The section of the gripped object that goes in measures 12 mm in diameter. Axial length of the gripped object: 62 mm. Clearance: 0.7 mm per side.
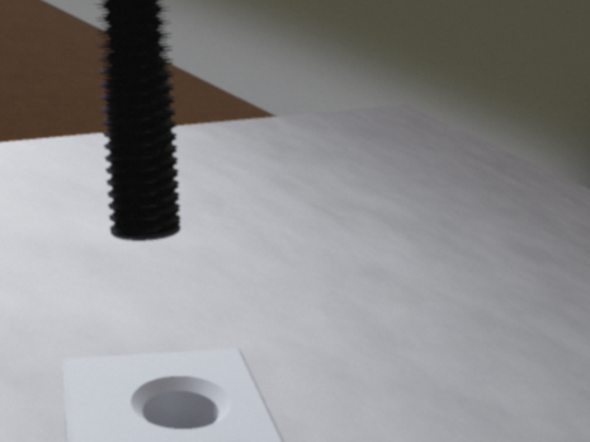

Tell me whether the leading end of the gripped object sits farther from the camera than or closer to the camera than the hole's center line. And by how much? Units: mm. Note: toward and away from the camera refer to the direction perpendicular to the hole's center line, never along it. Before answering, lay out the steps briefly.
Leading end at [145, 232], hole at [180, 401]
Gap along the axis ≈ 29.6 mm
Pushed straight in, it lands at [145, 389]
Its miss has a component of 11.2 px farther from the camera
Scale that way ≈ 3.02 px/mm
Offset = 11.2 / 3.02 = 3.7 mm
Final answer: 3.7 mm farther

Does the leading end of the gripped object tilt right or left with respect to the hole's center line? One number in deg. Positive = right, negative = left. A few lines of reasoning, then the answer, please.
Leading end at [145, 232]
30 mm back along its center line: [134, 41]
If it were straight, that would be at [146, 43]
The difference has a component of 12.3 px left
At about 6.64 px/mm, that's 12.3 / 6.64 = 1.9 mm
Its rear end leans asin(1.9 / 30) = 4° that way, so its leading end points right
Final answer: 4

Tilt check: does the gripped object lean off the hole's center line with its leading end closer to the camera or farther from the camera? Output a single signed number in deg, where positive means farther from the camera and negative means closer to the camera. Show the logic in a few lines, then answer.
If it were straight, the gripped object would be seen about 69° from end-on
It's seen about 75° from end-on
Its rear end leans 75 - 69 = 6° farther from the camera, so its leading end points closer to the camera
Final answer: -6

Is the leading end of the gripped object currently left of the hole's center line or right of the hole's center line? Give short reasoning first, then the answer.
Leading end at [145, 232], hole at [180, 401]
Gap along the axis ≈ 29.6 mm
Pushed straight in, it lands at [145, 389]
Its miss has a component of 35.8 px left
Scale that way ≈ 5.72 px/mm
Offset = 35.8 / 5.72 = 6.3 mm
Final answer: left

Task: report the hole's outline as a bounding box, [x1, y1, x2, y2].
[142, 381, 219, 422]

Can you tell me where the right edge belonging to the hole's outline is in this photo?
[219, 401]

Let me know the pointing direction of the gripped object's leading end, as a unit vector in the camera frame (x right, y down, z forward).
[0.06, 0.95, 0.30]

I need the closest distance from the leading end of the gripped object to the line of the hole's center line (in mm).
7.3
